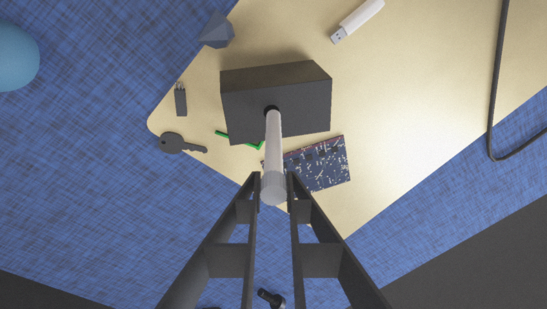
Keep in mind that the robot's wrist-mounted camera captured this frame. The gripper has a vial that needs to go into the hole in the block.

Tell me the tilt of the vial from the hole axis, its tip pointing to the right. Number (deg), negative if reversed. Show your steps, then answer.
Tip at (273, 115)
50 mm back along its center line: (273, 152)
If it were straight, that would be at (287, 152)
The difference has a component of 13.2 px to the left
At about 1.75 px/mm, that's 13.2 / 1.75 = 7.5 mm
Its rear end leans asin(7.5 / 50) = 9° that way, so its tip points to the right
Answer: +9

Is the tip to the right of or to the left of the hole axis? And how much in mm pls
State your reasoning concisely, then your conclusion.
Tip at (273, 115), hole at (271, 112)
Gap along the axis ≈ 6.2 mm
Pushed straight in, it lands at (272, 111)
Its miss has a component of 1.0 px to the right
Scale that way ≈ 1.36 px/mm
Offset = 1.0 / 1.36 = 0.7 mm
Answer: Right, 0.7 mm

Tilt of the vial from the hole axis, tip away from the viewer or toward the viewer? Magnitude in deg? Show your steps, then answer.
Tip at (273, 115)
50 mm back along its center line: (273, 152)
If it were straight, that would be at (287, 152)
The difference has a component of 4.7 px toward the viewer
At about 1.44 px/mm, that's 4.7 / 1.44 = 3.3 mm
Its rear end leans asin(3.3 / 50) = 4° that way, so its tip points away from the viewer
Answer: Away, 4°
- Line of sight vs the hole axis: 26°
